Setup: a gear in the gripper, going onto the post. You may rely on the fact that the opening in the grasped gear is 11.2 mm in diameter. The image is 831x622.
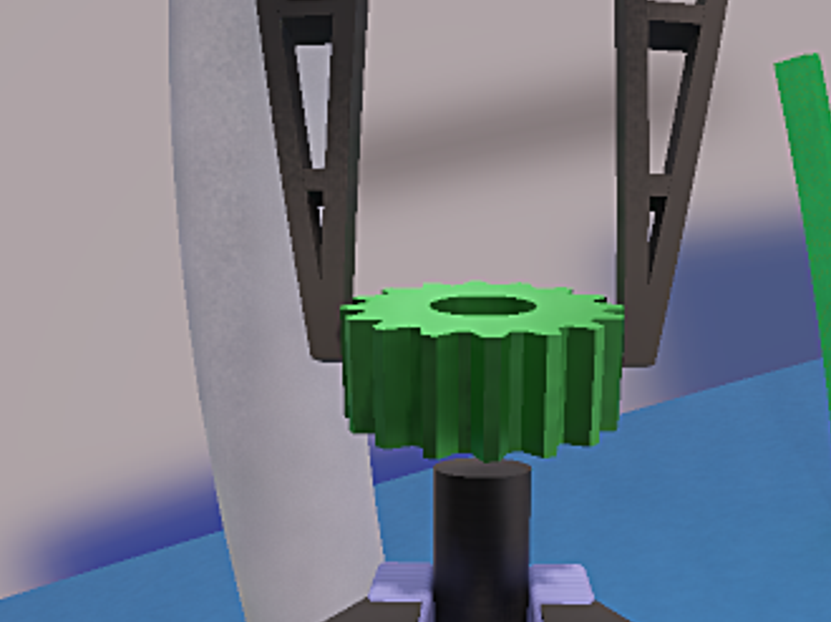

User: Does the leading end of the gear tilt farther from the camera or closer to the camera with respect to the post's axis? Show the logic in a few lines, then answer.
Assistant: If it were straight, the gear would be seen about 82° from end-on
It's seen about 72° from end-on
Its tail end leans 82 - 72 = 10° closer to the camera, so its leading end points farther from the camera
So: Farther
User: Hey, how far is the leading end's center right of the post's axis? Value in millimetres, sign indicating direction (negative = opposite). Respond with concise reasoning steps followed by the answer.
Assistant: Leading end at (482, 413), post at (482, 467)
Gap along the axis ≈ 6.3 mm
Pushed straight on, it lands at (481, 470)
Its miss has a component of 1.3 px left
Scale that way ≈ 9.11 px/mm
Offset = 1.3 / 9.11 = 0.1 mm
So: -0.1
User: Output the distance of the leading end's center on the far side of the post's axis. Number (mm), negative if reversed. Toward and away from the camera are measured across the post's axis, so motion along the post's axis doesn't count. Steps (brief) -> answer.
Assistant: Leading end at (482, 413), post at (482, 467)
Gap along the axis ≈ 6.3 mm
Pushed straight on, it lands at (481, 470)
Its miss has a component of 3.7 px closer to the camera
Scale that way ≈ 1.86 px/mm
Offset = 3.7 / 1.86 = 2.0 mm
So: -2.0
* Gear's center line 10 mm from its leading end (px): (483, 322)
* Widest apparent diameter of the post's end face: 98 px
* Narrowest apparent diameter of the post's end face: 20 px
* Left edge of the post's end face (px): (433, 466)
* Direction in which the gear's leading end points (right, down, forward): [-0.01, 0.91, 0.40]
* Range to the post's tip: 10.2 cm
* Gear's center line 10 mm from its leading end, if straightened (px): (483, 320)
